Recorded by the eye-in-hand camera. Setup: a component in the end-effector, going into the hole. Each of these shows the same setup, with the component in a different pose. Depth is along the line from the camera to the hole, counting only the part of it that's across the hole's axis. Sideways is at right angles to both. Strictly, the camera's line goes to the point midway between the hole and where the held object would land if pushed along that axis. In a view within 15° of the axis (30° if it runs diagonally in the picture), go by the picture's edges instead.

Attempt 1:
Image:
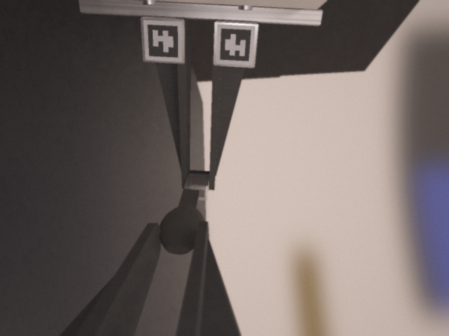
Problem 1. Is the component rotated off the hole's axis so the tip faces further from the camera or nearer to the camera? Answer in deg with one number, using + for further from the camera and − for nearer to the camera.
-3
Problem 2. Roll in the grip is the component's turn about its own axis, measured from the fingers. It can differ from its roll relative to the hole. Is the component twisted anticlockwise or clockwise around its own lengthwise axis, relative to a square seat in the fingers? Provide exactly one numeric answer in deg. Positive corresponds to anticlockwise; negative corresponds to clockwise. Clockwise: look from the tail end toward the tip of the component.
-7
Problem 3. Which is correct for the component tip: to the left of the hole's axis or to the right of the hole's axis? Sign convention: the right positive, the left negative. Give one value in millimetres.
-2.3
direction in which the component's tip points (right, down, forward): [0.01, -0.34, 0.94]
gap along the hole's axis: 0.2 mm

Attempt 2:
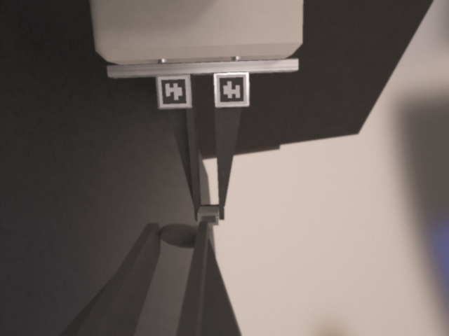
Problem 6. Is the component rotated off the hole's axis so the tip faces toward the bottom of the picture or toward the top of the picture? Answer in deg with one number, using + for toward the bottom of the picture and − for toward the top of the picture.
+12
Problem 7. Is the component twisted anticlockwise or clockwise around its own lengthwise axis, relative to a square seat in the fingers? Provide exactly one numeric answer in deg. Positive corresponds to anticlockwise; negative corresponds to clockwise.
-18
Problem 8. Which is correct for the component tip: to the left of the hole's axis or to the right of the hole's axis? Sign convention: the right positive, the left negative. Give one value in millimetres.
-0.8
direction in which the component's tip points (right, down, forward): [0.17, 0.13, 0.98]
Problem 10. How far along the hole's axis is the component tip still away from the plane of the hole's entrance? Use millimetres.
Hard to tell from nearly end-on: probably 6 to 25 mm. A side view would settle it.

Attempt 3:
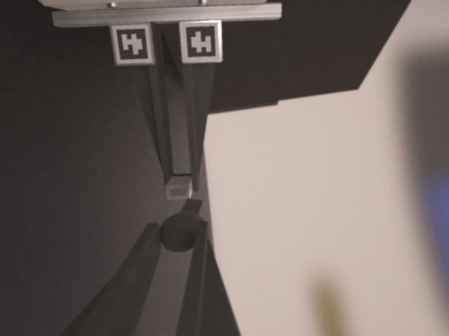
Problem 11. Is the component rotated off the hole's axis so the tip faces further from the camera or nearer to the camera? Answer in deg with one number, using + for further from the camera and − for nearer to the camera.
-2
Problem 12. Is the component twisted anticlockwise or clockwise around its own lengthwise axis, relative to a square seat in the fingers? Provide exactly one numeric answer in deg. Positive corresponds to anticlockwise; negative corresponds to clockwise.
-9
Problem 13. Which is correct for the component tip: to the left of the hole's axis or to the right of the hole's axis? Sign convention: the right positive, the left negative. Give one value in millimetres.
+9.4
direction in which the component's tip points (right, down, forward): [0.05, -0.22, 0.97]
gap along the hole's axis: 0.3 mm

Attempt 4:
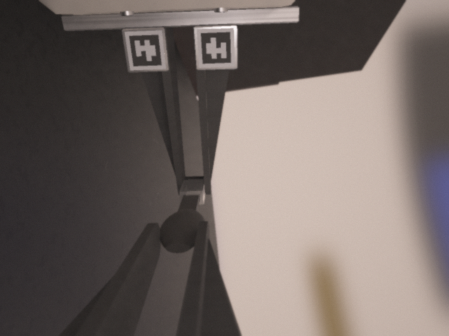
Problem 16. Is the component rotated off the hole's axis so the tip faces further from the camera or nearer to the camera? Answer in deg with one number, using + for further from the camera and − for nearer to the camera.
0
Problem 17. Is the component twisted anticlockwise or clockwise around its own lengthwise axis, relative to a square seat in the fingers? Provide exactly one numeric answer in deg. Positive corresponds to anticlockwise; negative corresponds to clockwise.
0
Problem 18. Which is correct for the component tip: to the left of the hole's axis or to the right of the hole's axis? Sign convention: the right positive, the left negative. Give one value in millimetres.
0.0
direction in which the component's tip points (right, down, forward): [0.00, -0.27, 0.96]
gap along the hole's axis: 0.2 mm

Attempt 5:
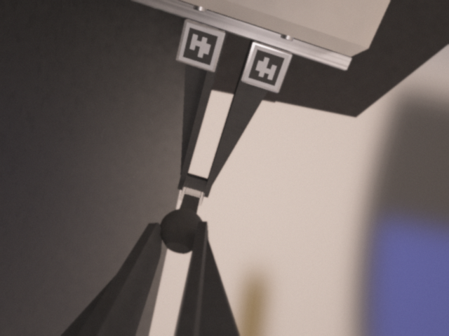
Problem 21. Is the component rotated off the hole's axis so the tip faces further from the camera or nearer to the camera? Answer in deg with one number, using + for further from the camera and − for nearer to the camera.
0
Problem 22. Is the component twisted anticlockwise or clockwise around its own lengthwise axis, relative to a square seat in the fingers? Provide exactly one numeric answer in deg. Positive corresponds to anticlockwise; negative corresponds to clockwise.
-19
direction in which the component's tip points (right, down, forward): [0.00, -0.27, 0.96]
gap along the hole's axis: 2.3 mm

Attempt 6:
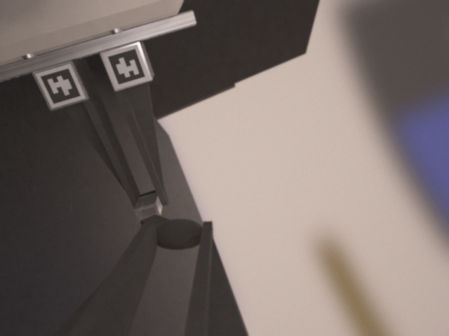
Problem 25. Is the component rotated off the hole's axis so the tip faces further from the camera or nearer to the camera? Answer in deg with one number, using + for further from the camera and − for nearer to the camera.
+19
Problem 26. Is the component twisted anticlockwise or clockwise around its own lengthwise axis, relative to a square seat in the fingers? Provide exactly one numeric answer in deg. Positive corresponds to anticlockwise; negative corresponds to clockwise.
+16
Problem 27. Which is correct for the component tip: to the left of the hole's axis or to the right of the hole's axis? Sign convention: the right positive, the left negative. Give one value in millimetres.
+1.4
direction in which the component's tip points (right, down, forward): [-0.53, -0.01, 0.85]
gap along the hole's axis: 9.6 mm

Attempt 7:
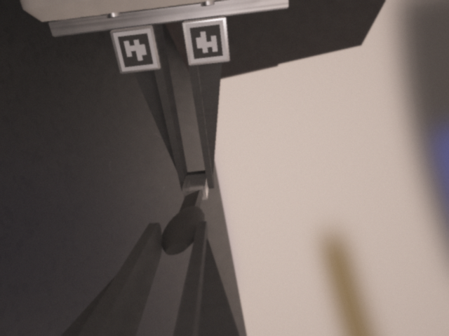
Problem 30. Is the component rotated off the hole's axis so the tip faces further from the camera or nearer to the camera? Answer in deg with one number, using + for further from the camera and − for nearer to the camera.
-1
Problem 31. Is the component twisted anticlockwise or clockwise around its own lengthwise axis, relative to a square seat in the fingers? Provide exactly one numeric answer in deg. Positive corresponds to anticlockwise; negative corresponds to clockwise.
+22
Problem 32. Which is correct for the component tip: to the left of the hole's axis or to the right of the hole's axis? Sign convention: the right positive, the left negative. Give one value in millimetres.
0.0
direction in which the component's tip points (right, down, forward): [0.04, -0.31, 0.95]
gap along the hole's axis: 1.3 mm

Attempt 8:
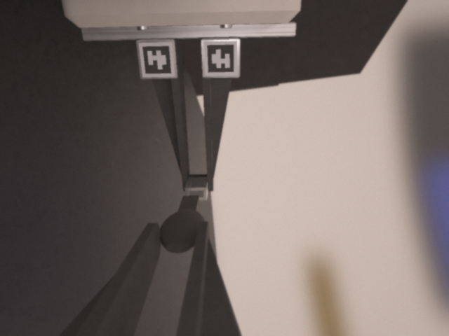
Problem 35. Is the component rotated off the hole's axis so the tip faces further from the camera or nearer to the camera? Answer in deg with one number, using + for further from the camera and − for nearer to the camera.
0
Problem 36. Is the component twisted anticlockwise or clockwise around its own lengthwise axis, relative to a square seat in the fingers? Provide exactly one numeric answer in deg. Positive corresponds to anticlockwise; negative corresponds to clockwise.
0
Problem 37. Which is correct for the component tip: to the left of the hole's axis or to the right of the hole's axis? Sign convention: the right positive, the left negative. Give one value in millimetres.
-1.6
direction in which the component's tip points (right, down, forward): [0.00, -0.27, 0.96]
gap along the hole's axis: 14.5 mm
